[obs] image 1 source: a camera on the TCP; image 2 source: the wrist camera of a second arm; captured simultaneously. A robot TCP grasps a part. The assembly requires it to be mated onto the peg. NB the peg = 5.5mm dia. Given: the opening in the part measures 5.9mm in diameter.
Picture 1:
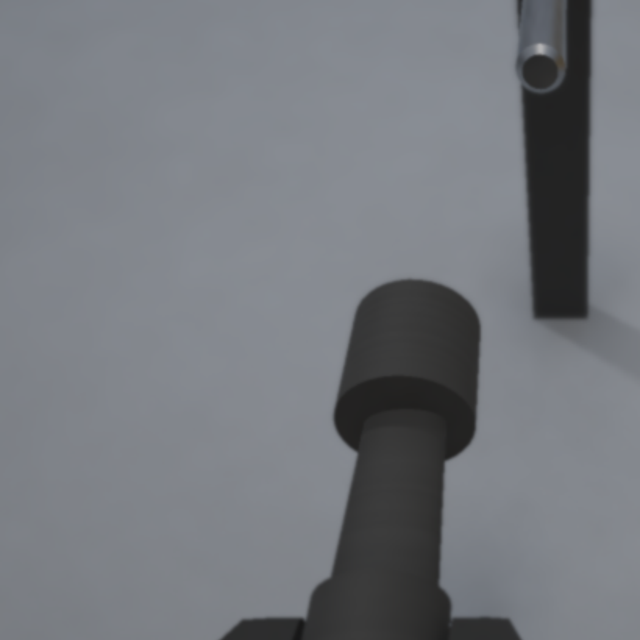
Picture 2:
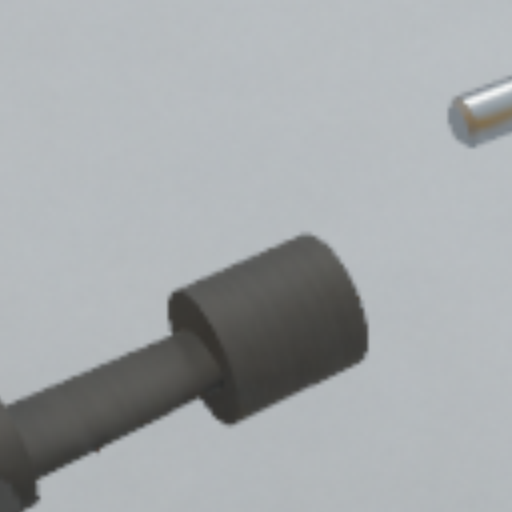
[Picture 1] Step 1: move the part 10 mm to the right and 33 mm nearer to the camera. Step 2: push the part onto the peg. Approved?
Not yet. Tilt the part's rear end 3 deg to the left, pivoting on its leading end. Then make that move, and guide it straight on.
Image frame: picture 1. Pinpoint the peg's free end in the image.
(540, 72)
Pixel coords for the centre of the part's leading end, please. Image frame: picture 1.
(418, 326)
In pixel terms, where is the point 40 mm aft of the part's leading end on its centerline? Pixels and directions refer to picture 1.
(380, 615)
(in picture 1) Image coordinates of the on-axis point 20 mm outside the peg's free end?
(533, 170)
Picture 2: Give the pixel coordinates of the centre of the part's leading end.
(332, 297)
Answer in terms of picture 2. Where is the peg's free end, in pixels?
(457, 124)
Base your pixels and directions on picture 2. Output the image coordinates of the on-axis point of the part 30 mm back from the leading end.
(90, 410)
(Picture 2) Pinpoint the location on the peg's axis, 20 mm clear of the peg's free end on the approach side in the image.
(281, 193)
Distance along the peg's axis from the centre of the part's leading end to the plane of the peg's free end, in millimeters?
8 mm
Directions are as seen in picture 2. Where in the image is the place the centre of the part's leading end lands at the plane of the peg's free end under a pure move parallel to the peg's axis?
(391, 273)
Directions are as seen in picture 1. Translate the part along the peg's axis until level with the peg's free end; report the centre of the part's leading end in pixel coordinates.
(426, 287)
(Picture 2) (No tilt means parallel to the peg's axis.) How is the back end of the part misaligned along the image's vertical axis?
Tilted down
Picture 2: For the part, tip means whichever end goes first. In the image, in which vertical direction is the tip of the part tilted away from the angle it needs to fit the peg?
Up
